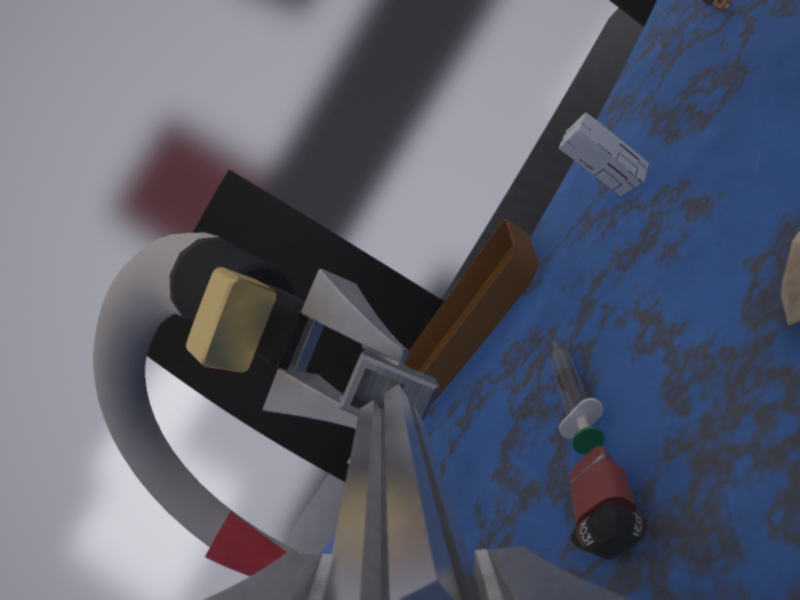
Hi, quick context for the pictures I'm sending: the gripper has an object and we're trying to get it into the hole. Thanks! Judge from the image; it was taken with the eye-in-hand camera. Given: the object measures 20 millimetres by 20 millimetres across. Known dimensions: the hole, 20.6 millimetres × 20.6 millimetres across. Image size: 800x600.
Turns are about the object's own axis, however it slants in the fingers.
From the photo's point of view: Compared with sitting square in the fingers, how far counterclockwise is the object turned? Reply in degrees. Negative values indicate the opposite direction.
31
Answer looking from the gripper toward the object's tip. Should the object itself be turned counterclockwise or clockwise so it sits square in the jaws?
Clockwise
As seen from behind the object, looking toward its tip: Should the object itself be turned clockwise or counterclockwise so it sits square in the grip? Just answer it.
Clockwise
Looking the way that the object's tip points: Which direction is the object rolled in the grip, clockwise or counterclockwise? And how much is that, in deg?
31° counterclockwise
